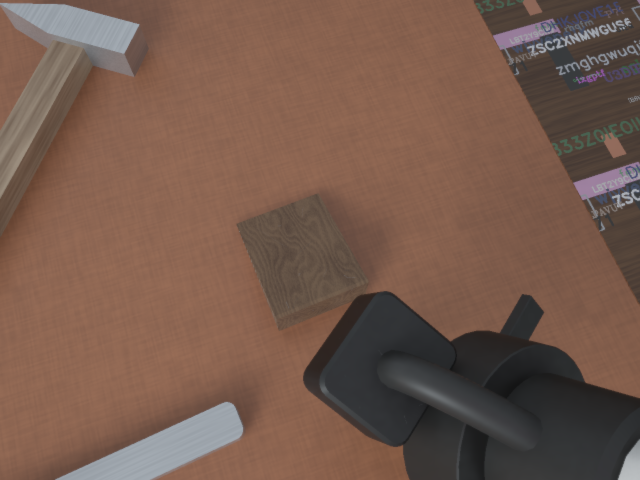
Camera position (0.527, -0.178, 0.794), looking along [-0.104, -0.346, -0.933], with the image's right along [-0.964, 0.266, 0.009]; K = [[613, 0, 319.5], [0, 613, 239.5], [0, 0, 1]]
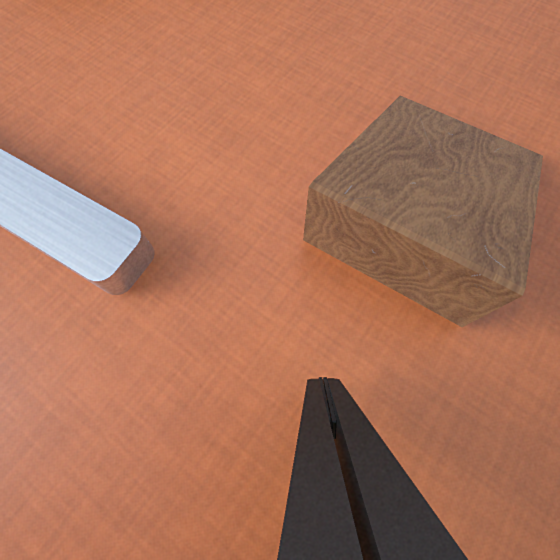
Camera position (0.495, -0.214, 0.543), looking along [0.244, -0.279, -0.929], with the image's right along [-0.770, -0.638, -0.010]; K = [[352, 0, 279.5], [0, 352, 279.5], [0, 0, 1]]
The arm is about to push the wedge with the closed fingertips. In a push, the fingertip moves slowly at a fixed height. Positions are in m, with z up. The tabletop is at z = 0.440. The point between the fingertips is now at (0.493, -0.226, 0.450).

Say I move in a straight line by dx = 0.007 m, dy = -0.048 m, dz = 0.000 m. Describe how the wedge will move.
It slides along with almost no turn.

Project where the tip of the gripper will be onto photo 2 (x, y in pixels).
(402, 240)

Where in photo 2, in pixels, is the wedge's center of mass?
(424, 203)
